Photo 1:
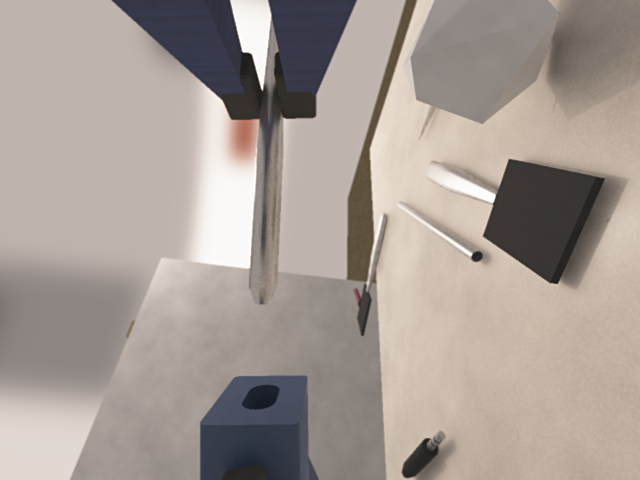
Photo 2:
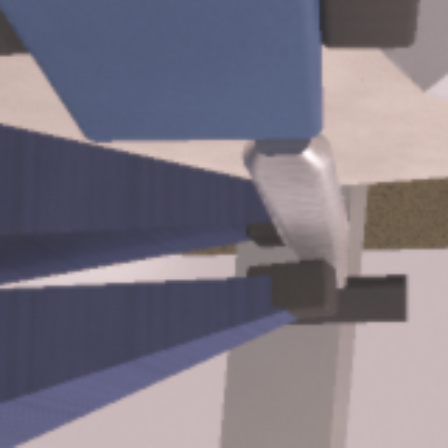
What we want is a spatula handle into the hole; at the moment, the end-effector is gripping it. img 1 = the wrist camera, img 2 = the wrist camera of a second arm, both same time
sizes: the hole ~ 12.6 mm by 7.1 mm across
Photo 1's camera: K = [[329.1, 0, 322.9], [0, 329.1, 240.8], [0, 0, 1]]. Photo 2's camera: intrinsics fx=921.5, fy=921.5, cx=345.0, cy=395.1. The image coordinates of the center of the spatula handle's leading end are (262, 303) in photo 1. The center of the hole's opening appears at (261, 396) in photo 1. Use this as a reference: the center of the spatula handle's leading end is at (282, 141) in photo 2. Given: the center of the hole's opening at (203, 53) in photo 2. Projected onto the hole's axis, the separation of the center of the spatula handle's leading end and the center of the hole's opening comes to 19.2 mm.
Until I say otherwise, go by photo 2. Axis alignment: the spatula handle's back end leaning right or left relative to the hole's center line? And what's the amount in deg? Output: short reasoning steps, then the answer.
Leading end at (282, 141)
50 mm back along its center line: (321, 248)
If it were straight, that would be at (302, 262)
The difference has a component of 21.8 px right
At about 5.69 px/mm, that's 21.8 / 5.69 = 3.8 mm
Its back end leans asin(3.8 / 50) = 4° that way, so its leading end points left
Answer: Right, 4°
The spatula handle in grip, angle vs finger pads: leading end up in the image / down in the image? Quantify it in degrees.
Down, 3°
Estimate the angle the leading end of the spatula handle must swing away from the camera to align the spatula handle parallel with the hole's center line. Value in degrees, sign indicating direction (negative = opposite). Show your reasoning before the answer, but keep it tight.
Leading end at (282, 141)
50 mm back along its center line: (321, 248)
If it were straight, that would be at (302, 262)
The difference has a component of 8.9 px away from the camera
At about 5.5 px/mm, that's 8.9 / 5.5 = 1.6 mm
Its back end leans asin(1.6 / 50) = 2° that way, so its leading end points toward the camera
Answer: 2
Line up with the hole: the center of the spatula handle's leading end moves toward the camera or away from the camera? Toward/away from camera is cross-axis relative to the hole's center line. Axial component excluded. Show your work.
Photo 2: leading end at (282, 141), hole at (203, 53)
Photo 1: leading end at (262, 303), hole at (261, 396)
Let g be the gap along the axis, d the offset away from photo 2's camera, and s the offset to the right in photo 2
s ≈ 6.4 mm
In photo 2 it looks 12.0 mm out along the axis: 0.5 g - 0.86 d + 0.05 s = 12.0
In photo 1 it looks 20.3 mm out along the axis: 0.92 g - 0.15 d + 0.35 s = 20.3
Solving: g = 19.2 mm, d = -2.4 mm
Answer: Away
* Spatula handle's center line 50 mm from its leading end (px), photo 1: (272, 106)
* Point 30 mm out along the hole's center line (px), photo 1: (260, 258)
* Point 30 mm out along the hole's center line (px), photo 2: (237, 170)
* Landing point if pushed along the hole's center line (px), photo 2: (269, 61)
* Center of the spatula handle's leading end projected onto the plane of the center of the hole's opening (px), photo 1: (263, 384)
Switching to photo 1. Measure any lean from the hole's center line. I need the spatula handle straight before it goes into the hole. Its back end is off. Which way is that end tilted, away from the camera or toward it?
Away from the camera.
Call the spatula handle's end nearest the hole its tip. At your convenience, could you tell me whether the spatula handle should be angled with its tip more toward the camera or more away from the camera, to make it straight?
Away
